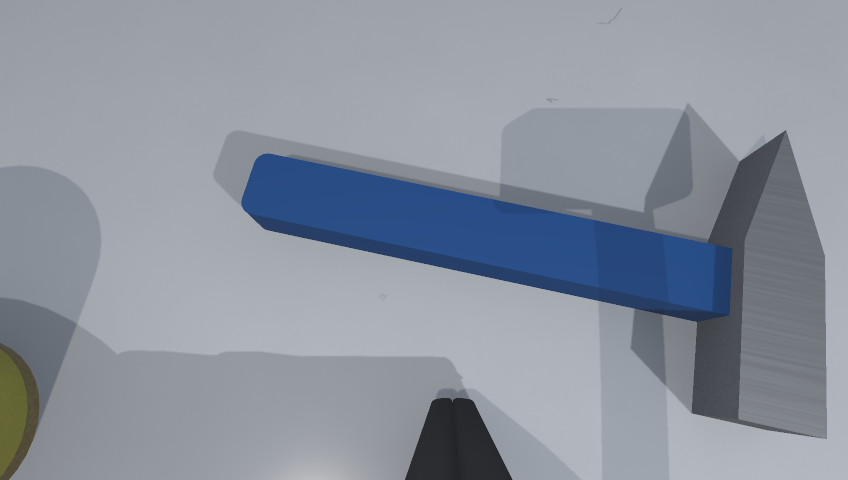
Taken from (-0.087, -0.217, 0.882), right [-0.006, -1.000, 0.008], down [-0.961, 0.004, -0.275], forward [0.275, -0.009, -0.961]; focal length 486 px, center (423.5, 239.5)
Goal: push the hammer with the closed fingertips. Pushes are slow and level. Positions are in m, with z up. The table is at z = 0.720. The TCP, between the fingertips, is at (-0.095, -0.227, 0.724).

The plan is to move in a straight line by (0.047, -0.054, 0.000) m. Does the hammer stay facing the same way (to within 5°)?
No

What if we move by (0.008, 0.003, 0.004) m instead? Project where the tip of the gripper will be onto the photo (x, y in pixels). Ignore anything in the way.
(442, 378)

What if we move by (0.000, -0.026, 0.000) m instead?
(537, 405)

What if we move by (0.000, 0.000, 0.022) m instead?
(455, 410)

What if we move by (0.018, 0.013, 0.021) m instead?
(408, 341)
